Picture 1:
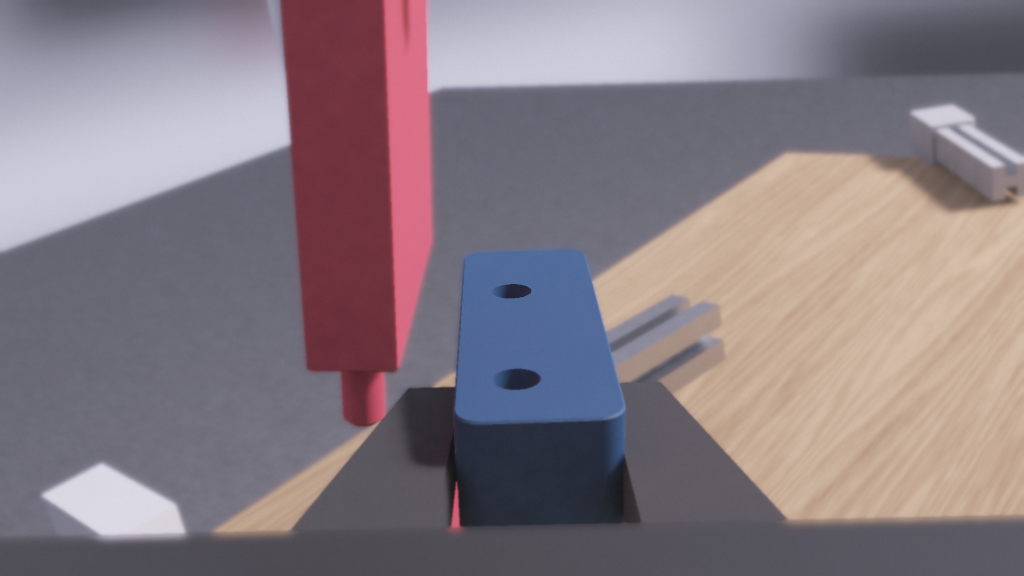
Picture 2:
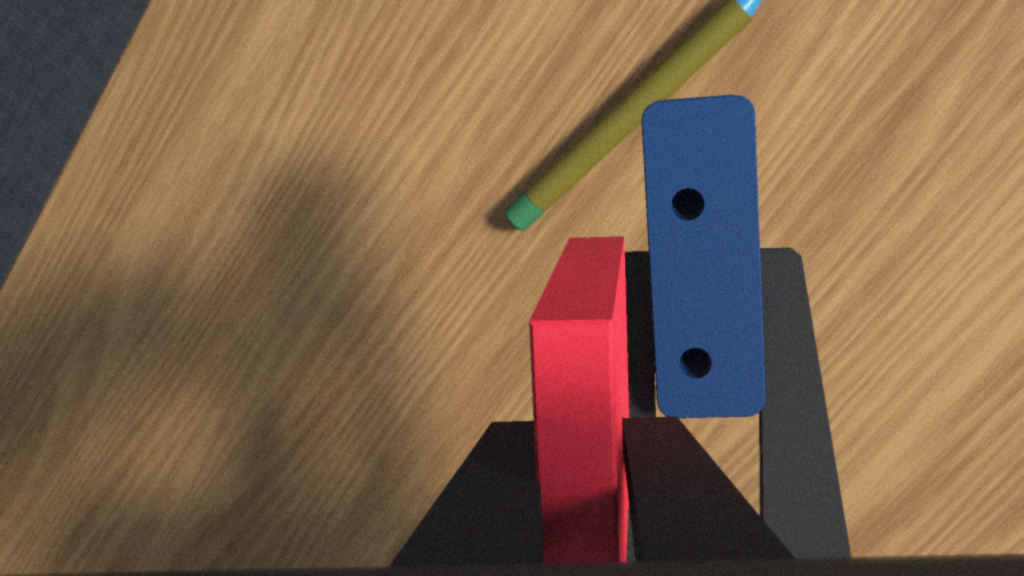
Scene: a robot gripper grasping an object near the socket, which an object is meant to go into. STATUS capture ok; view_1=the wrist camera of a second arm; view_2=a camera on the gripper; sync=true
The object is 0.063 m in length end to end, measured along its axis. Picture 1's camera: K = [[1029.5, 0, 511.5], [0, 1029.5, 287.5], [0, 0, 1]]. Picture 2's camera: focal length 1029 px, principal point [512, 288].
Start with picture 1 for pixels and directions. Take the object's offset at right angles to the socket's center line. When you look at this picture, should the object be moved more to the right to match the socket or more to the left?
right
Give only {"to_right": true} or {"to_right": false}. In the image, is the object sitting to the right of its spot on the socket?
{"to_right": false}
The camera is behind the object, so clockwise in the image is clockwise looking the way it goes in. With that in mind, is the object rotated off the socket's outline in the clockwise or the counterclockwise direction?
It's rotated off in the clockwise direction.
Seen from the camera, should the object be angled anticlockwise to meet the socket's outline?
Yes
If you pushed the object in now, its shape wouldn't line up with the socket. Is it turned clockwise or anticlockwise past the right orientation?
It's turned clockwise past it.
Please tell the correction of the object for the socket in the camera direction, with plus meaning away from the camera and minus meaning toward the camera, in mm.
+7.3 mm
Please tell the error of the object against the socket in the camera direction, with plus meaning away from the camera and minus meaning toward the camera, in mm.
-7.3 mm
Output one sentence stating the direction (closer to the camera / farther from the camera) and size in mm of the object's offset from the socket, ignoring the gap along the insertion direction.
The object is 7.3 mm closer to the camera.
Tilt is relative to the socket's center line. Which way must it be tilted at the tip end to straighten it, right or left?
right
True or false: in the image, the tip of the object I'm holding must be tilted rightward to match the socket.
True
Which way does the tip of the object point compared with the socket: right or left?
Left
